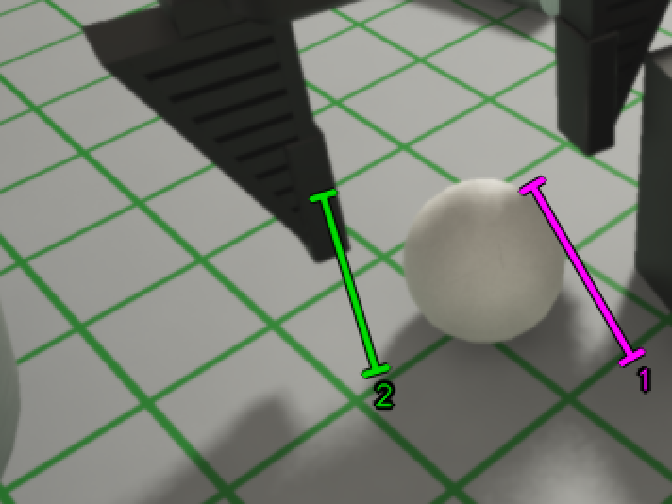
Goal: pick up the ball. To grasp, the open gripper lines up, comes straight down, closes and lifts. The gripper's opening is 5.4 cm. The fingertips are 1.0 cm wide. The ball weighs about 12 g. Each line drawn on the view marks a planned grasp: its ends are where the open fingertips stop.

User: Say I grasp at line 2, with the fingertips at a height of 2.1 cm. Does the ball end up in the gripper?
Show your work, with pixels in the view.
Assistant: Open fingertips: (323, 195) and (376, 370)
Way in: clear.
Between the pads: nothing. They close 0.7 cm to the side of it.
Answer: No
